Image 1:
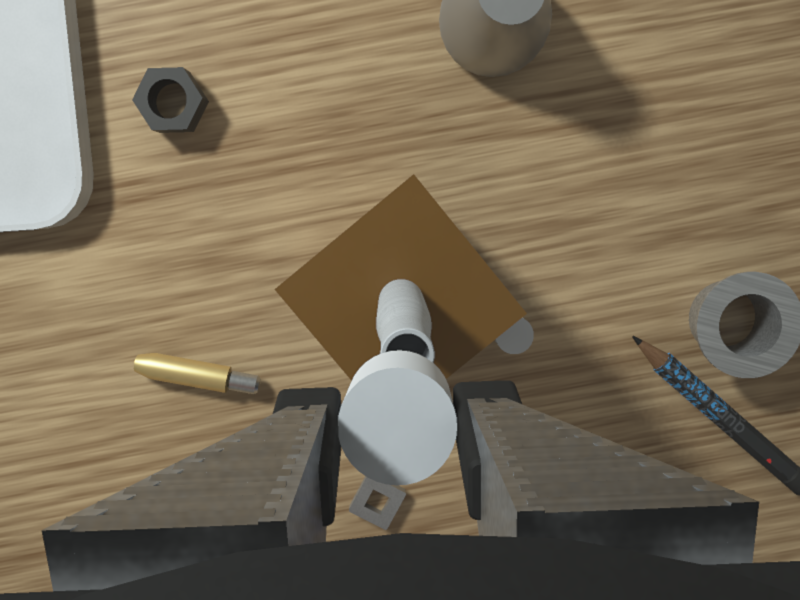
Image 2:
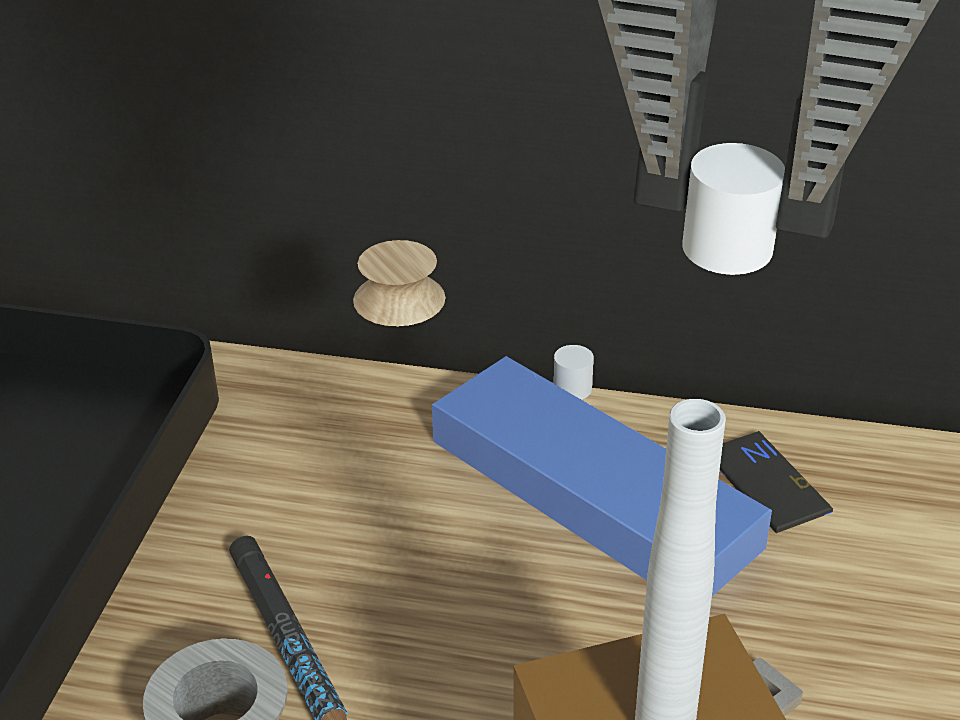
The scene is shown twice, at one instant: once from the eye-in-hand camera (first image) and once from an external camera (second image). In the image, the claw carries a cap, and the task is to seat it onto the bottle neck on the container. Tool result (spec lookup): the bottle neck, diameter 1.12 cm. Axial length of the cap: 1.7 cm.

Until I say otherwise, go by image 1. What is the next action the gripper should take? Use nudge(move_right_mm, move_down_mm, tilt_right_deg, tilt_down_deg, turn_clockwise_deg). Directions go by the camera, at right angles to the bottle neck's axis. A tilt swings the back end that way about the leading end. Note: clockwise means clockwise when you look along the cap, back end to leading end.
nudge(2.2, -0.2, 2, 2, 0)
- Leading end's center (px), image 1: (399, 401)
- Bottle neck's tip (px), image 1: (407, 355)
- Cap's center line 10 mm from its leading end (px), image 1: (398, 415)
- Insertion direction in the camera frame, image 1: [-0.01, -0.11, 0.99]
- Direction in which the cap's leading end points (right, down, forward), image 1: [0.02, -0.08, 1.00]
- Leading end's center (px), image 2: (727, 248)
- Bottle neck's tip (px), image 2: (697, 415)
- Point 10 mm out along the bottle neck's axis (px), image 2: (701, 377)
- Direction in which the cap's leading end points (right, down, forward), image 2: [0.00, 0.76, 0.65]
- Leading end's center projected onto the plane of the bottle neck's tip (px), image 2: (708, 417)
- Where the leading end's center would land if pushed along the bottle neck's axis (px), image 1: (397, 356)
